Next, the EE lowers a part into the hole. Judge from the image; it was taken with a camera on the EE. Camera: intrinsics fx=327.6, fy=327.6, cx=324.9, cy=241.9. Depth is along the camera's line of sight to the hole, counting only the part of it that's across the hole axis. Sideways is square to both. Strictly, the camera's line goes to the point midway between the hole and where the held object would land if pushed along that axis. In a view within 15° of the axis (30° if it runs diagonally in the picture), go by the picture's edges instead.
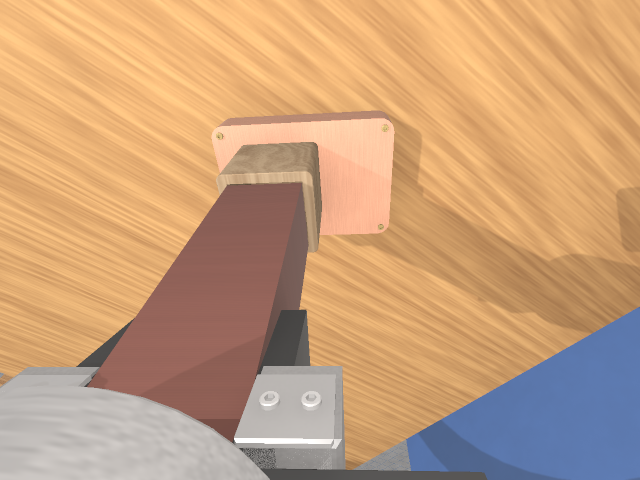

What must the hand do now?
It's lined up and straight, so slide it straight in.
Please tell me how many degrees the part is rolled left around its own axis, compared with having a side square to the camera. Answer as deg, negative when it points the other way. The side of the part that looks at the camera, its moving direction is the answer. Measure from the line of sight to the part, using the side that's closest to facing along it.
26
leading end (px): [269, 217]
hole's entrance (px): [270, 216]
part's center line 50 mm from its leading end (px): [246, 280]
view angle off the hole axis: 31°
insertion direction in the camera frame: [0.04, -0.56, 0.83]
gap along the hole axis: 0.8 mm
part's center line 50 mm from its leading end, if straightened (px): [246, 280]
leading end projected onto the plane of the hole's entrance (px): [270, 216]
